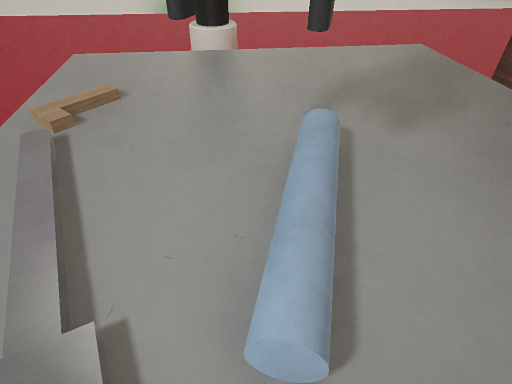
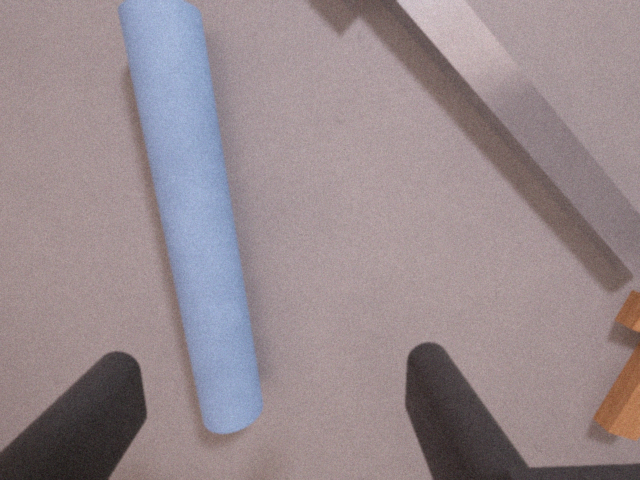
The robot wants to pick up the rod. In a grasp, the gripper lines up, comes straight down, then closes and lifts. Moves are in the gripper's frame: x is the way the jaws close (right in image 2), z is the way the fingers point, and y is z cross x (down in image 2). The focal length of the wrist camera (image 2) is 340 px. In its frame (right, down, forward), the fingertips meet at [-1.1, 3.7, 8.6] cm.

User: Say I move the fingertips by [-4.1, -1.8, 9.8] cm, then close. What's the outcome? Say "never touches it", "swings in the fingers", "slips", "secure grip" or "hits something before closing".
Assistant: secure grip

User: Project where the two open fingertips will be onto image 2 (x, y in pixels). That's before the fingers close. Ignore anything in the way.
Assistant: [150, 238] and [278, 235]

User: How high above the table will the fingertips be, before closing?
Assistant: 1.9 cm

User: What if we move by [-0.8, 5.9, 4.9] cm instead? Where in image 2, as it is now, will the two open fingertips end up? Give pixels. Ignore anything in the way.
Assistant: [198, 436] and [351, 431]

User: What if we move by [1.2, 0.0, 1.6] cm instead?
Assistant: [210, 353] and [430, 347]
